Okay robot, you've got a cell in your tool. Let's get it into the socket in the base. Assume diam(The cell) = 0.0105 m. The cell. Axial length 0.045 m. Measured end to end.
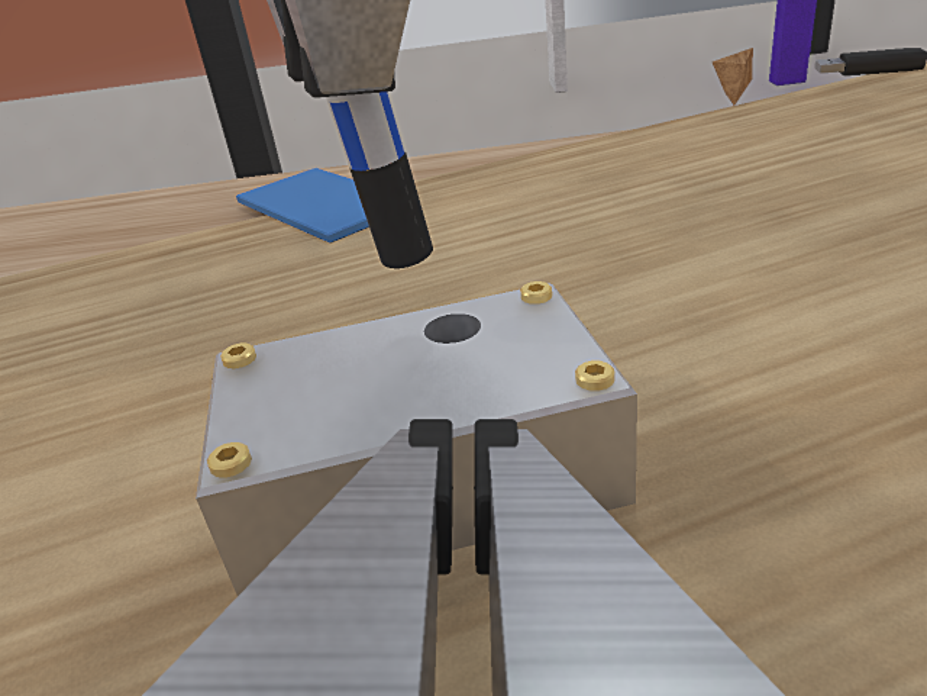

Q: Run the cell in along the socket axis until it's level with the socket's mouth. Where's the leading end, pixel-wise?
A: [420, 331]

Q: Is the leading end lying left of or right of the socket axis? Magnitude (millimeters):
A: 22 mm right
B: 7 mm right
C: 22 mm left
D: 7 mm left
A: D

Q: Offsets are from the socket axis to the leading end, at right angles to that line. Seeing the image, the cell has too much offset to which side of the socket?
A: The left

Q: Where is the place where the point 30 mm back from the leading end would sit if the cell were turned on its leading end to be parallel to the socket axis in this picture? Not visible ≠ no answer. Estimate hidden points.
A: [380, 96]

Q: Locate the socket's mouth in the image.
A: [452, 328]

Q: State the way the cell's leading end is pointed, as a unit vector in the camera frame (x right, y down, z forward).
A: [0.23, 0.80, 0.56]

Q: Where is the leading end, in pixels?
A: [407, 255]

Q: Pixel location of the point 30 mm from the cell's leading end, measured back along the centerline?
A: [359, 102]

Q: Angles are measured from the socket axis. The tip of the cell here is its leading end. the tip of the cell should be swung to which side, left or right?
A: left

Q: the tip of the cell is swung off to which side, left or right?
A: right

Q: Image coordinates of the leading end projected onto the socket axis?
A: [441, 252]

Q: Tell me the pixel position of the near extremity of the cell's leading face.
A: [409, 267]
